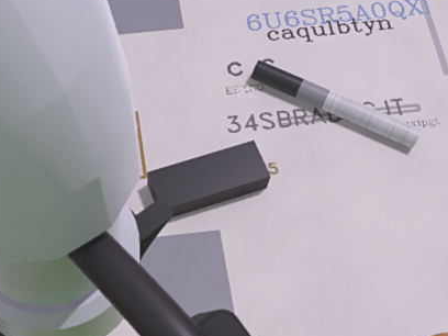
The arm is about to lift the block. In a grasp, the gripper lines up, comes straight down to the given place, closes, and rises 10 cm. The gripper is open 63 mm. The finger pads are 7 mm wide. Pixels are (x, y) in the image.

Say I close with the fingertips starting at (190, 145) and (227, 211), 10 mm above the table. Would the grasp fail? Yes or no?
No
